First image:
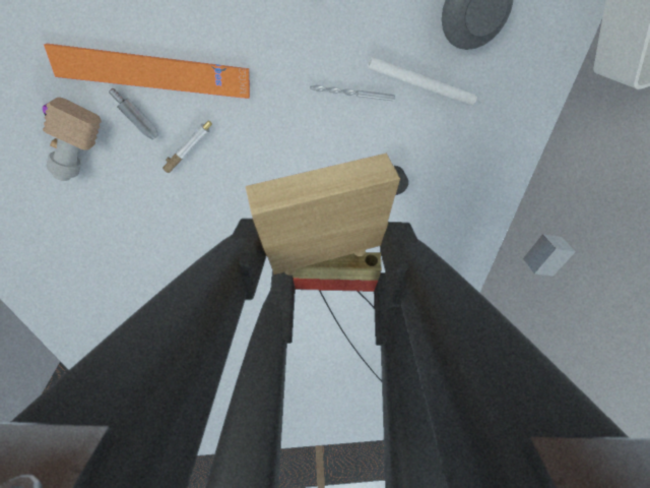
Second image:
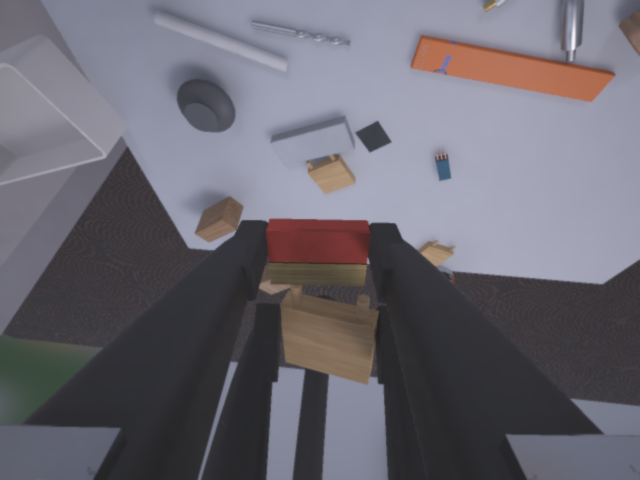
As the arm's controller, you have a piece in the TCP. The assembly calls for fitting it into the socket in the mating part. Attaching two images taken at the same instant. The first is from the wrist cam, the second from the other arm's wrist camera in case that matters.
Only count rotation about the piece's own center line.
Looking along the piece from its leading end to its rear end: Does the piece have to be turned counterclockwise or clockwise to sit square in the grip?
counterclockwise
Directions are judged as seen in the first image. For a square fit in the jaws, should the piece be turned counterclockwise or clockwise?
clockwise
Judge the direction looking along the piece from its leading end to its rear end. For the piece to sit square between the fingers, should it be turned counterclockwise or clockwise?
counterclockwise
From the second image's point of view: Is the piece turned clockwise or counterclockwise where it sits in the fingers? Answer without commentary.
clockwise
